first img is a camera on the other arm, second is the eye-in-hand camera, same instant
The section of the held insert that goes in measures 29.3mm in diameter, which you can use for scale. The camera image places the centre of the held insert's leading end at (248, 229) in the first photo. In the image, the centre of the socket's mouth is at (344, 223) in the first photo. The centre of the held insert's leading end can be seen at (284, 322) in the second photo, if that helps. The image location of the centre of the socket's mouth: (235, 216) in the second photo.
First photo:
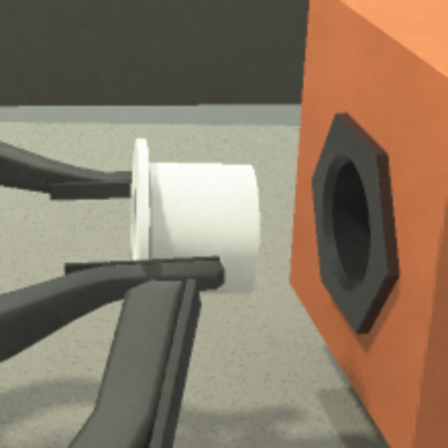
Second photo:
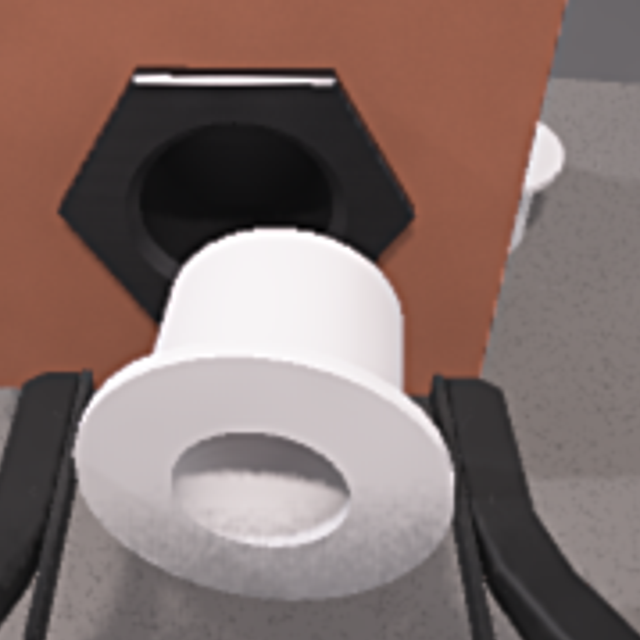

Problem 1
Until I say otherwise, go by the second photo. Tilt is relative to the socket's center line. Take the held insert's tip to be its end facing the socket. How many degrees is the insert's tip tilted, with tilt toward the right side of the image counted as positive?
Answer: 6°
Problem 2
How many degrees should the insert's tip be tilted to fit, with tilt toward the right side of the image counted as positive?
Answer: -6°
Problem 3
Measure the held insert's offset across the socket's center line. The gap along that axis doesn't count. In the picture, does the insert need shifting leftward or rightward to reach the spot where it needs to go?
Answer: It needs shifting leftward.
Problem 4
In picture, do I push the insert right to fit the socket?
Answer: No
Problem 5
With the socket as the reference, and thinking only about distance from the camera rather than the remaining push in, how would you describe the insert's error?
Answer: Closer to the camera than the target
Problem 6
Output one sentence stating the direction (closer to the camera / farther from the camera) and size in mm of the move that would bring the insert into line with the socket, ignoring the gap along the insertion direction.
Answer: Move it 3.9 mm farther from the camera.
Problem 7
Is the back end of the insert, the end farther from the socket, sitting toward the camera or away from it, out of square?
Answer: Toward the camera
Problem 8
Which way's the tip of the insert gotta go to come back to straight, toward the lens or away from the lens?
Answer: Toward
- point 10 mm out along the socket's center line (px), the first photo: (305, 226)
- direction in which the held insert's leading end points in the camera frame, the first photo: [0.95, 0.03, 0.30]
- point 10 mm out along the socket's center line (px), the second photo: (233, 260)
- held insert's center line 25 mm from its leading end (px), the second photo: (260, 486)
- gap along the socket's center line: 26.1 mm
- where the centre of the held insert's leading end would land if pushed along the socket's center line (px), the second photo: (282, 196)
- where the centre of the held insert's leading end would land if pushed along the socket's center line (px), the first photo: (356, 221)
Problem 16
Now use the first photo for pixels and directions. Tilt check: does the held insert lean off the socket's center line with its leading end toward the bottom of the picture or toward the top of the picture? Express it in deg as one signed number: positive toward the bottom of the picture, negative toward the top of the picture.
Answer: 4
